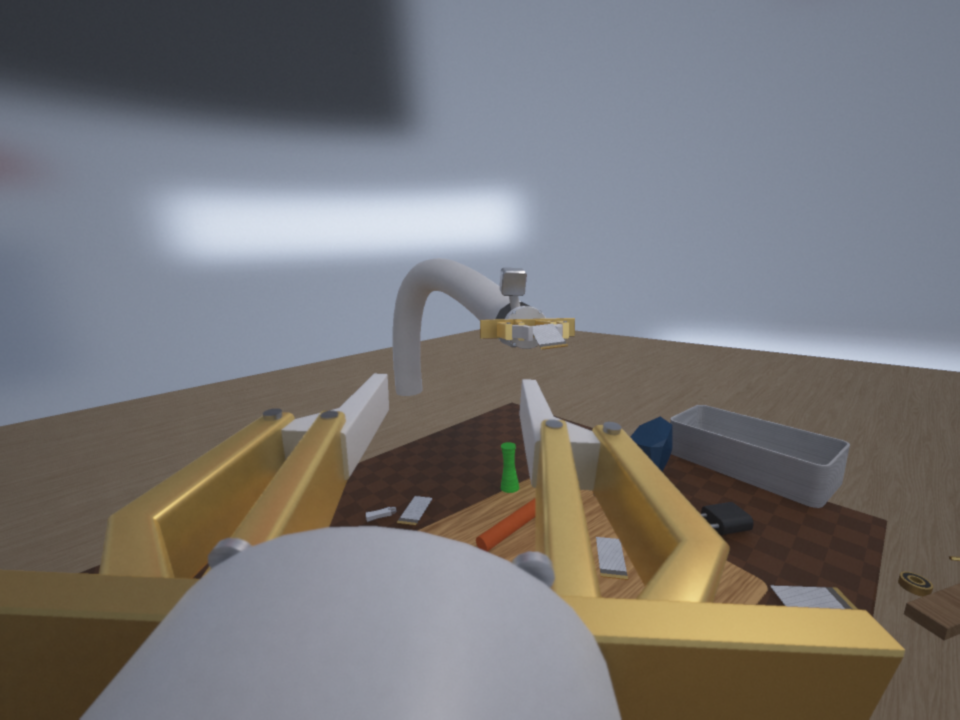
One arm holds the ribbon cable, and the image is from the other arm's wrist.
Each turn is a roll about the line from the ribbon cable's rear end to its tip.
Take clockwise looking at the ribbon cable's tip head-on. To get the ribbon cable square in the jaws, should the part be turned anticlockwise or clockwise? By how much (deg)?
6.4° clockwise

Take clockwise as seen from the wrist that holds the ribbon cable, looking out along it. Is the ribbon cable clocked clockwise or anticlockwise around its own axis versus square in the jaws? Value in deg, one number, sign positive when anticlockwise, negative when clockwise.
-6.4
